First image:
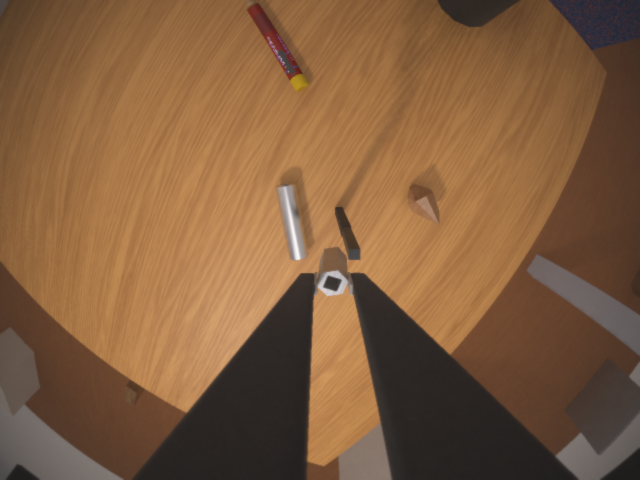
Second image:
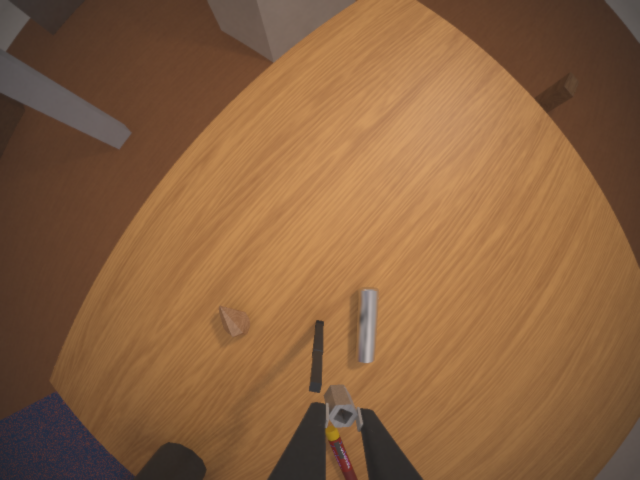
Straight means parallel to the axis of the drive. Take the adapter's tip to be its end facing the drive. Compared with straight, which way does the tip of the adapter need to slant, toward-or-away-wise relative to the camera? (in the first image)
Away from the camera

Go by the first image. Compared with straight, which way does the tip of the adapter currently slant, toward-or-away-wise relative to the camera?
Toward the camera

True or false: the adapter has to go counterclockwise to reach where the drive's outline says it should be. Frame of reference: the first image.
True.

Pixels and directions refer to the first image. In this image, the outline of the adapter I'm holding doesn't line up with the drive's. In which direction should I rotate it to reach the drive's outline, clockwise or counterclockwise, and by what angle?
Counterclockwise, 19°.

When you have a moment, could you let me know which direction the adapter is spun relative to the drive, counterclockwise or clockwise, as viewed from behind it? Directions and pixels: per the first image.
Clockwise

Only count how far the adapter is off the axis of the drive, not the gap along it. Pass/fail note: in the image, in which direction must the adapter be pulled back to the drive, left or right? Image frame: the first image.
Right

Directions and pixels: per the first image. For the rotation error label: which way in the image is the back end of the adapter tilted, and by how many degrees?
Left, 5°

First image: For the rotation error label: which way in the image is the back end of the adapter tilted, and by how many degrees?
Left, 5°
